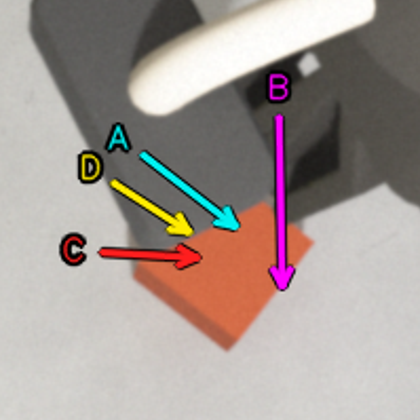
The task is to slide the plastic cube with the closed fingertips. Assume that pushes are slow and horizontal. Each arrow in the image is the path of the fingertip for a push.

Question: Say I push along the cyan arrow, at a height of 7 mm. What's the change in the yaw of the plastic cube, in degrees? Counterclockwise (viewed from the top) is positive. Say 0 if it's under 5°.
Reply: -41
